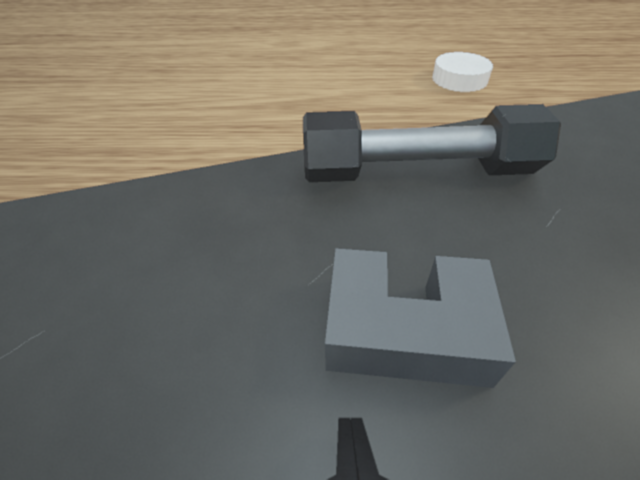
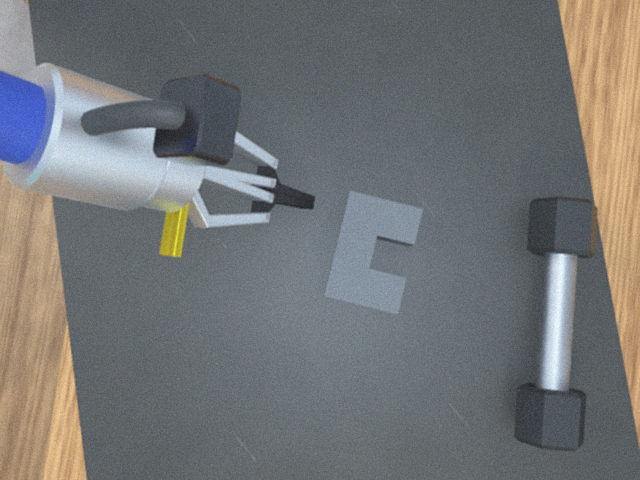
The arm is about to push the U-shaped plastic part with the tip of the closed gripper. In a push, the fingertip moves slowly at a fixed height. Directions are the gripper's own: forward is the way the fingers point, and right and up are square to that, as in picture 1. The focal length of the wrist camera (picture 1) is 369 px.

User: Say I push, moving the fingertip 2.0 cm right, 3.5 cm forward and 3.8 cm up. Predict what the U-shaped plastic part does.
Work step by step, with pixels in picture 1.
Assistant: The push goes from (350, 432) to (384, 325).
In picture 1, it goes mostly up.
The center of mass is at (409, 318). Projected to the push's height, it's at (407, 324).
The push's line passes left of the center of mass.
Pushing up, left of the center of mass, turns it clockwise.
Answer: It slides, and turns clockwise by about 15° (seen from above).
